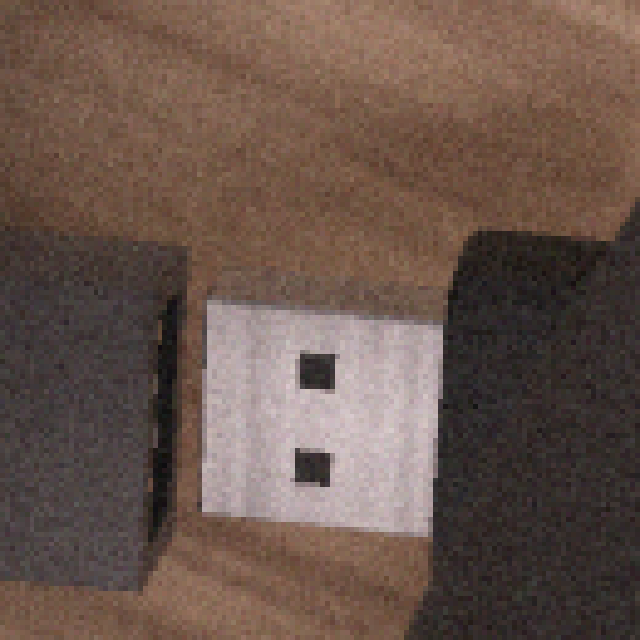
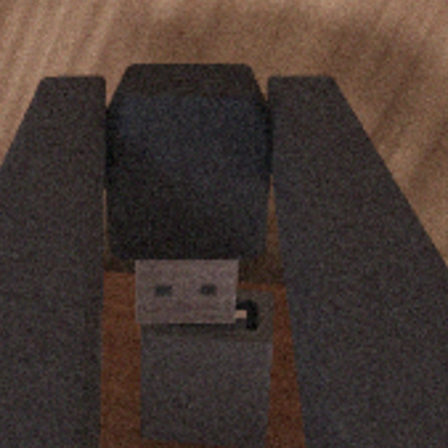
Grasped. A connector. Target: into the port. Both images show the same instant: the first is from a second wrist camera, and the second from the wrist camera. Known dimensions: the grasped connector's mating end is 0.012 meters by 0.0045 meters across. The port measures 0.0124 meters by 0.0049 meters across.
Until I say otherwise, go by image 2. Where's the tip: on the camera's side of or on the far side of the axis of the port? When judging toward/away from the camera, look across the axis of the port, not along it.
camera's side
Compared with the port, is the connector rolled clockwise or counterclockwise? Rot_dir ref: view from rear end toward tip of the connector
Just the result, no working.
counterclockwise
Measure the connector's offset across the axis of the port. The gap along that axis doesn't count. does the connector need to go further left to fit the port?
no
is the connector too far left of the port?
yes
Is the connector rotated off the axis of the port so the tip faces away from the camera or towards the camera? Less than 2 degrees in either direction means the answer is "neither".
neither
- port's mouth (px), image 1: [164, 417]
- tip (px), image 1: [210, 388]
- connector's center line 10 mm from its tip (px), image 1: [409, 409]
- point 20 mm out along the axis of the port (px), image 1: [553, 454]
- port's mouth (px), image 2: [208, 312]
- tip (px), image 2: [184, 310]
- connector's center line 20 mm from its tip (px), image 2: [187, 185]
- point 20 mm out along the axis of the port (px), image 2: [212, 187]
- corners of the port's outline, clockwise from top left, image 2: [159, 294], [258, 301], [257, 331], [156, 323]
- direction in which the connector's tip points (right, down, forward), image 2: [0.00, 0.86, 0.51]
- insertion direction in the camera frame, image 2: [0.00, 0.87, 0.49]
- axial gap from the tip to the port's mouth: 2.8 mm
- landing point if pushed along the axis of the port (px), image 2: [184, 327]
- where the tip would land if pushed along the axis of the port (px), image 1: [154, 383]
